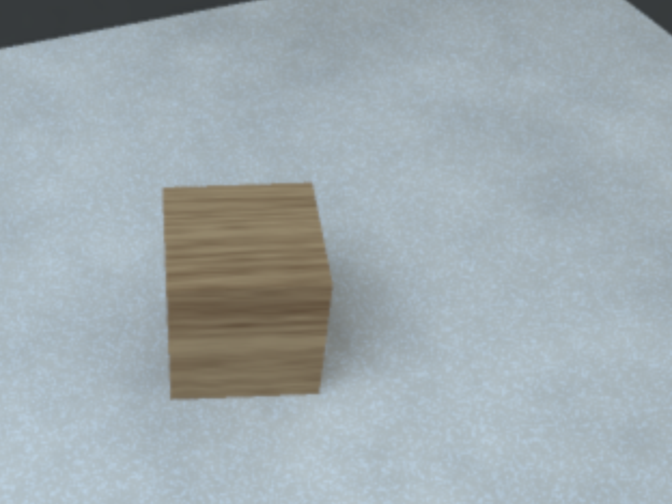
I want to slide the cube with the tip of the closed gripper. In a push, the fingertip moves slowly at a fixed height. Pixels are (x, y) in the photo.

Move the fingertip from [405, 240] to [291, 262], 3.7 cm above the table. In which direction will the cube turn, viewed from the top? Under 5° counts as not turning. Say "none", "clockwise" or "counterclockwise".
none
